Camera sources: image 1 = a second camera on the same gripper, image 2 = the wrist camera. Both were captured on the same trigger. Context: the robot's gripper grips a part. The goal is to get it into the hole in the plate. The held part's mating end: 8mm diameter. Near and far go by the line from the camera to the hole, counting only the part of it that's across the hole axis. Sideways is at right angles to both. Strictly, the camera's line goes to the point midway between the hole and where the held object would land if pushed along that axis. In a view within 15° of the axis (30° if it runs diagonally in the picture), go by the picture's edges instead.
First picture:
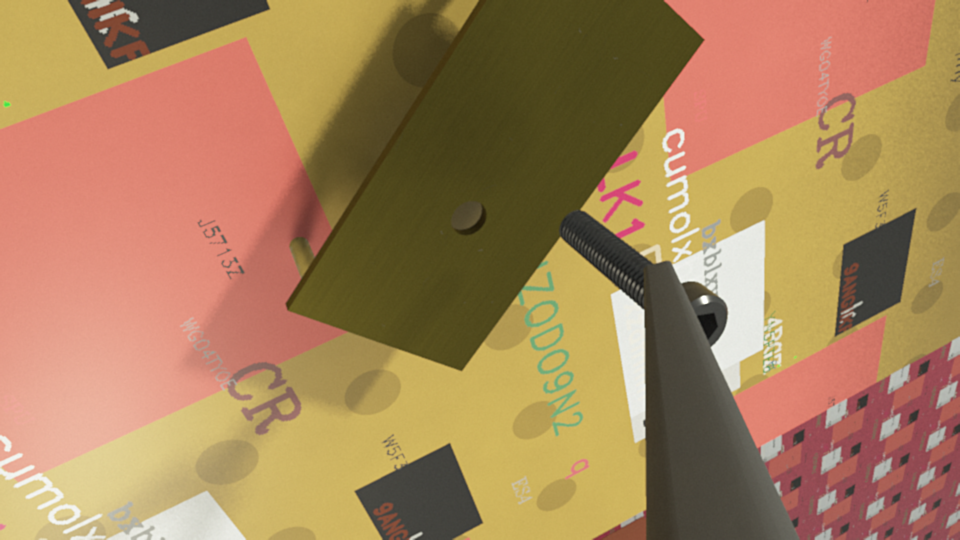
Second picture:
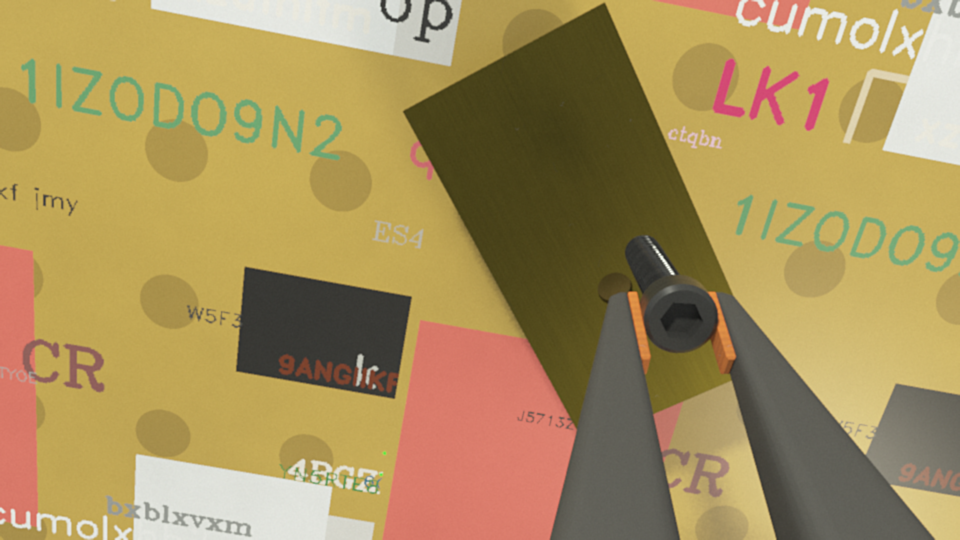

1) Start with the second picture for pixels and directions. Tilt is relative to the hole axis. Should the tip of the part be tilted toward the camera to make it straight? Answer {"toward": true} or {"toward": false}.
{"toward": true}
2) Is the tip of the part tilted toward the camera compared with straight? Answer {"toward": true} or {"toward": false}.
{"toward": false}
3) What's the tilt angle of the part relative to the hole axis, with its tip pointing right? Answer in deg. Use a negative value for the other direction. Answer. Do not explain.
0.9
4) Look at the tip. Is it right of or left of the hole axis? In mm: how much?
9.7 mm right
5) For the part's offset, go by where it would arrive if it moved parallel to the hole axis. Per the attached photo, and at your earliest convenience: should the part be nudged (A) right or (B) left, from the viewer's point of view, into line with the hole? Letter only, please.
B
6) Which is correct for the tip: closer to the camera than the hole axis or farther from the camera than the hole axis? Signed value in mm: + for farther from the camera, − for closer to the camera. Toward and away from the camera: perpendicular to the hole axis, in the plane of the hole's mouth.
-13.8
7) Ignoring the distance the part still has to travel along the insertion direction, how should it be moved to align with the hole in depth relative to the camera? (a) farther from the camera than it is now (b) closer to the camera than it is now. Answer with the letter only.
a
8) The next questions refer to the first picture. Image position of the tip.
(574, 226)
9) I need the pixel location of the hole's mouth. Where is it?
(469, 218)
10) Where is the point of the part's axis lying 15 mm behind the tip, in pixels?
(612, 257)
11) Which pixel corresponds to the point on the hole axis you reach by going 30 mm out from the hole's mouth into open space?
(524, 285)
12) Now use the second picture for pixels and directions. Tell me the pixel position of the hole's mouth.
(615, 288)
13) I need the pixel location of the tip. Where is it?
(642, 251)
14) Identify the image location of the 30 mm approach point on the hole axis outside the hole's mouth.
(636, 337)
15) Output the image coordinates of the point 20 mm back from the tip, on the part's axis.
(658, 279)
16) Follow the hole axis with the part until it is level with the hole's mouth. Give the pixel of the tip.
(626, 225)
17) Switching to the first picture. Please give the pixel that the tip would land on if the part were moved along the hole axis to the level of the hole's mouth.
(531, 185)
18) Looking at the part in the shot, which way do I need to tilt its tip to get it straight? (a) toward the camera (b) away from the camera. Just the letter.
a
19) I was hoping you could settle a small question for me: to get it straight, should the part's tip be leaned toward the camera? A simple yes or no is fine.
Yes
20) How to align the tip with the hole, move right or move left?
left
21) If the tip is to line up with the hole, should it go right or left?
left
